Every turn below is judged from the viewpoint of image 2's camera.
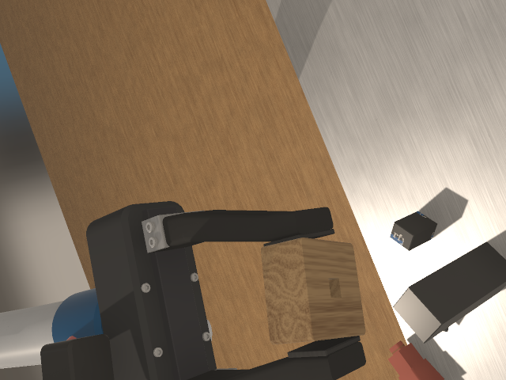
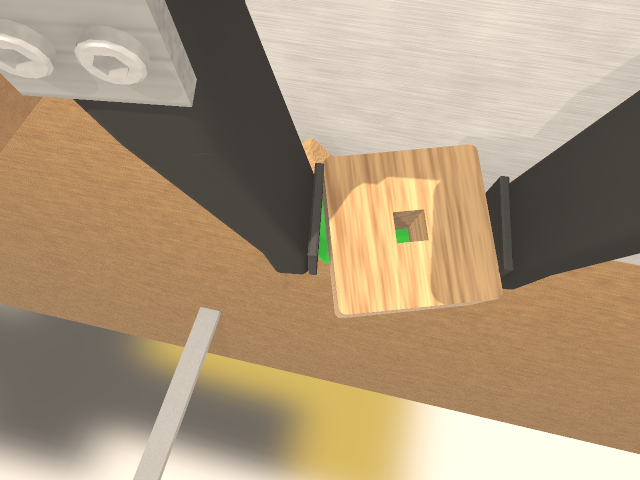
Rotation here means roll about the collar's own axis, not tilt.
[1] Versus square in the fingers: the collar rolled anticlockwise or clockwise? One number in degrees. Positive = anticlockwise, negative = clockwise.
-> 10
